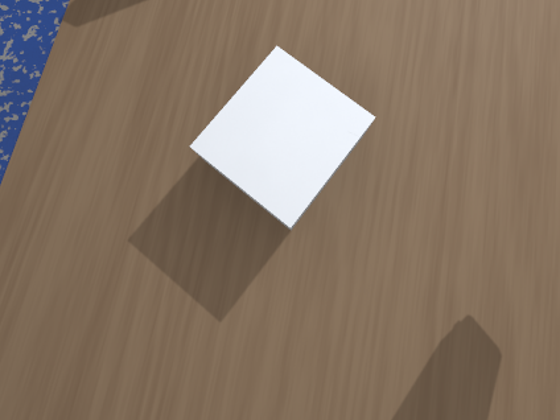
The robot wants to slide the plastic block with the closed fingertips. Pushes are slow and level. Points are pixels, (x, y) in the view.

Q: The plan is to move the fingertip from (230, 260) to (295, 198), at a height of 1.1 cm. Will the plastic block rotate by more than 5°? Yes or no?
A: Yes
